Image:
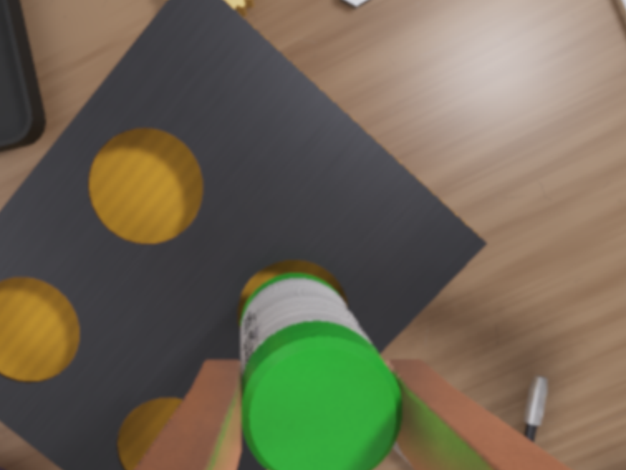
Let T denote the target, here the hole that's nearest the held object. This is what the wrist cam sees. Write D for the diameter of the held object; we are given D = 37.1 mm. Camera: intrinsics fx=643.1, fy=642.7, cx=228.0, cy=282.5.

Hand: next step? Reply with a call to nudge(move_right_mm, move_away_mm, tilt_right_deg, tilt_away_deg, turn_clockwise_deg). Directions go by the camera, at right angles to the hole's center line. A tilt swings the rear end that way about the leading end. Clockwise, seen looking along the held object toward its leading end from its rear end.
nudge(0.7, -1.4, 0, 0, 0)
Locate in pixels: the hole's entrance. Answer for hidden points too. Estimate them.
(293, 314)
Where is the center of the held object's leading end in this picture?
(293, 323)
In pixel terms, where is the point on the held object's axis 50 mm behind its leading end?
(308, 371)
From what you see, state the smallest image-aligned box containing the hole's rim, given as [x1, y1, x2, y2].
[237, 259, 348, 367]
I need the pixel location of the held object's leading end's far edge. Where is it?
(306, 366)
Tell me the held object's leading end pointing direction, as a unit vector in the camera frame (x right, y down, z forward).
[0.02, -0.20, 0.98]
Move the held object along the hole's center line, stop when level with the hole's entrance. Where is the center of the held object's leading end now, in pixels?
(292, 318)
